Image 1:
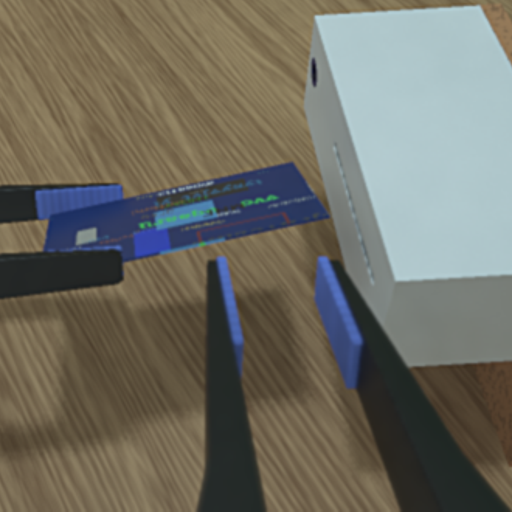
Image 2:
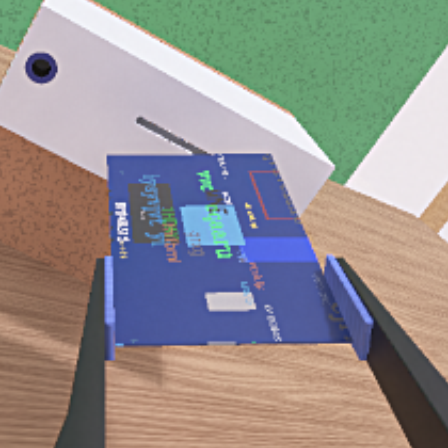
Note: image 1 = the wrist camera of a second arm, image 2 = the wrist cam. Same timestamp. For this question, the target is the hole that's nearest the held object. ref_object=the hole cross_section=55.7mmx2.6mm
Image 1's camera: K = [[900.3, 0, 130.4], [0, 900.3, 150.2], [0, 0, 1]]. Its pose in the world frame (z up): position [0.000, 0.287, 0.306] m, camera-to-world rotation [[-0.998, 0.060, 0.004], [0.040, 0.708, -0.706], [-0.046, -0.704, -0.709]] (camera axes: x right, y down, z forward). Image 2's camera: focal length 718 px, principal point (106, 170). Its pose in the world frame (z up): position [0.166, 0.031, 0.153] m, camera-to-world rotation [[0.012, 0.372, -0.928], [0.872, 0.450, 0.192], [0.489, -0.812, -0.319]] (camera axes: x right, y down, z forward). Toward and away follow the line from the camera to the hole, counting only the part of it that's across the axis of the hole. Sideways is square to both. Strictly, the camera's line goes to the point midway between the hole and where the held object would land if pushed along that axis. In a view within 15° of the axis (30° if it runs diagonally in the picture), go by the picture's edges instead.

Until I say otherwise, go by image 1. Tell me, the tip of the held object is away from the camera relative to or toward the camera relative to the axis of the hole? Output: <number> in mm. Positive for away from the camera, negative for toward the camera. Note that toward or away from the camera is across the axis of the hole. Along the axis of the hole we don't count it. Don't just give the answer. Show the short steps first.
Image 1: leading end at (310, 187), hole at (352, 207)
Image 2: leading end at (188, 155), hole at (206, 156)
Let g be the gap along the axis, d the offset away from image 1's camera, and s the offset downward in image 1
s ≈ -7.2 mm
In image 1 it looks 12.4 mm out along the axis: 0.97 g + 0.23 d = 12.4
In image 2 it looks -5.2 mm across the axis (right is positive): -1.0 d - 0.06 s = -5.2
Solving: g = 11.4 mm, d = 5.6 mm
=> 5.6
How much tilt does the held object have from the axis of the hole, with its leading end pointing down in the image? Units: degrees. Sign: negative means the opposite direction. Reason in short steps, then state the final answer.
Leading end at (310, 187)
50 mm back along its center line: (154, 221)
If it were straight, that would be at (151, 196)
The difference has a component of 24.5 px down in the image
At about 3.18 px/mm, that's 24.5 / 3.18 = 7.7 mm
Its back end leans asin(7.7 / 50) = 9° that way, so its leading end points up in the image
=> -9
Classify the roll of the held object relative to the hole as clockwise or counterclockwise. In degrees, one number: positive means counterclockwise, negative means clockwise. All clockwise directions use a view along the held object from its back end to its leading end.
29
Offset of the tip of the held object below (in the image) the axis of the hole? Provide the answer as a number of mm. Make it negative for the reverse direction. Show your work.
Leading end at (310, 187), hole at (352, 207)
Gap along the axis ≈ 11.4 mm
Pushed straight in, it lands at (346, 184)
Its miss has a component of 23.3 px up in the image
Scale that way ≈ 3.22 px/mm
Offset = 23.3 / 3.22 = 7.2 mm
=> -7.2
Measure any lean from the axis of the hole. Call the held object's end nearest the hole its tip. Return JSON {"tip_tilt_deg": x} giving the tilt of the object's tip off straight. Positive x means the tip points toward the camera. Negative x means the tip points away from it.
{"tip_tilt_deg": 3}
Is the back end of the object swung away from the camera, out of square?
Yes
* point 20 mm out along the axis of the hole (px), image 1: (287, 211)
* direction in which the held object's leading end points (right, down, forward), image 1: [0.98, -0.22, -0.04]
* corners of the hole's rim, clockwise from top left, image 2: (139, 116), (275, 189), (271, 195), (135, 122)
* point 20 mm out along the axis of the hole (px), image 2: (215, 178)
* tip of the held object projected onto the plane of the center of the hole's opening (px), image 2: (184, 143)
